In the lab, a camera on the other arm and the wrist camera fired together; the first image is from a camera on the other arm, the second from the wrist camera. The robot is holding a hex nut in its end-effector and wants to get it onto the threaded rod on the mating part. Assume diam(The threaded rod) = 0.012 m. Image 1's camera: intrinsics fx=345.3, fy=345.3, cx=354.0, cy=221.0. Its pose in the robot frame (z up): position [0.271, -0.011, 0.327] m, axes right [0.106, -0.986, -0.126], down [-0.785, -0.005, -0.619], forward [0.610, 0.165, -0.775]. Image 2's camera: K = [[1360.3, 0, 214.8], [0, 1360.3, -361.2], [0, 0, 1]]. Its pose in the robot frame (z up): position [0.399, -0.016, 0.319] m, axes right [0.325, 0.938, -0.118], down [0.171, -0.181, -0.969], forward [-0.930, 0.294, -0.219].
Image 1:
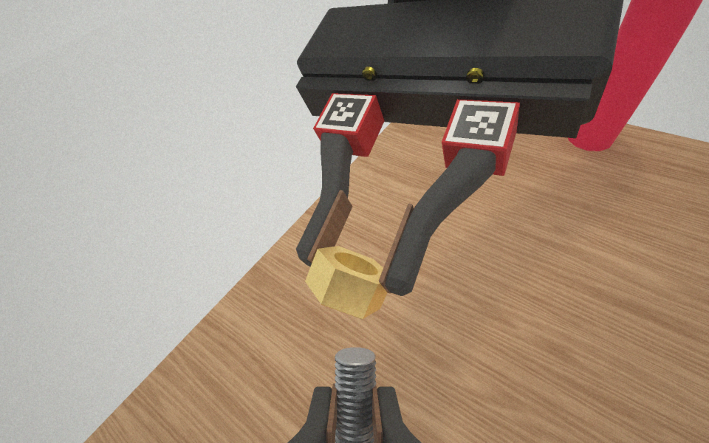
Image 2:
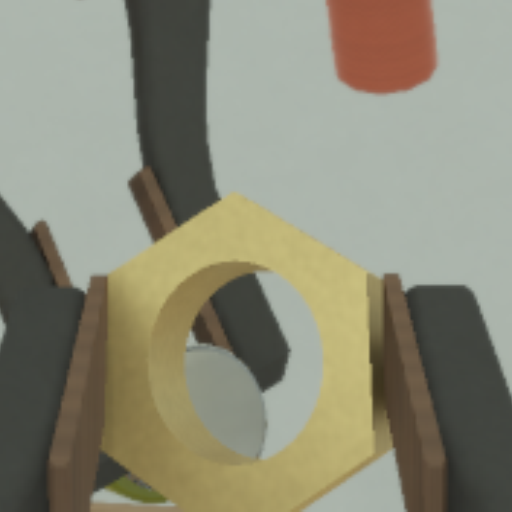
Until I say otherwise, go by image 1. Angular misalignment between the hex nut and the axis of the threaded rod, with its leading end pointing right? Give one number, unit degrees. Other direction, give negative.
-21

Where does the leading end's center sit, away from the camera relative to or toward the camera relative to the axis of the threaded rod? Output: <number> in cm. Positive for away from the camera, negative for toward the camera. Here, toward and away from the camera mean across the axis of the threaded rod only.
-0.25

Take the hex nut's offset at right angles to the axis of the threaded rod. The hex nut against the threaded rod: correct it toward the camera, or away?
away

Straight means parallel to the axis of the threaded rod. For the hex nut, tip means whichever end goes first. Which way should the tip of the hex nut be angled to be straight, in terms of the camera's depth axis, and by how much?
Toward the camera, 11°

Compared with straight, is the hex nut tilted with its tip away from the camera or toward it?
It's tilted with its tip away from the camera.

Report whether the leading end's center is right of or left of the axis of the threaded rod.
Left

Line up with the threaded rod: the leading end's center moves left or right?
Right
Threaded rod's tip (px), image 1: [355, 354]
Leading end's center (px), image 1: [342, 296]
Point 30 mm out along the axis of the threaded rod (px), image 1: [355, 249]
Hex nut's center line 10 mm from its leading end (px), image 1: [356, 263]
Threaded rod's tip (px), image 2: [202, 421]
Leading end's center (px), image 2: [264, 362]
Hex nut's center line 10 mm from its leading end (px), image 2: [234, 359]
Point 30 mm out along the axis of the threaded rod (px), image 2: [275, 420]
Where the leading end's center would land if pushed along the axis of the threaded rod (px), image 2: [224, 370]
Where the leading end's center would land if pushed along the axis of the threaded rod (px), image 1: [342, 358]
